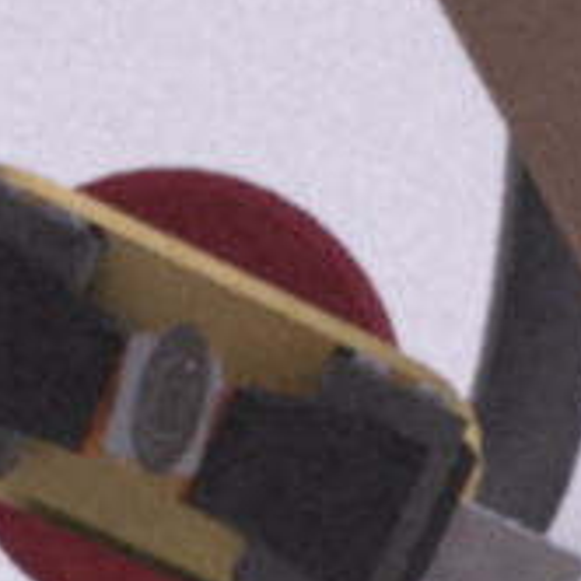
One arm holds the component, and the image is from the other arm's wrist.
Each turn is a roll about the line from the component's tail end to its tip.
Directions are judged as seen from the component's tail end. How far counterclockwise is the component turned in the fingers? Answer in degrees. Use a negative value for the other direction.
-9

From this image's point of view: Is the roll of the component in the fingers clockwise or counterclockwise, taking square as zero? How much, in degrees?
Counterclockwise, 9 degrees

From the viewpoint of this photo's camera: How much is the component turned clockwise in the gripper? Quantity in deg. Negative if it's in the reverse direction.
-9
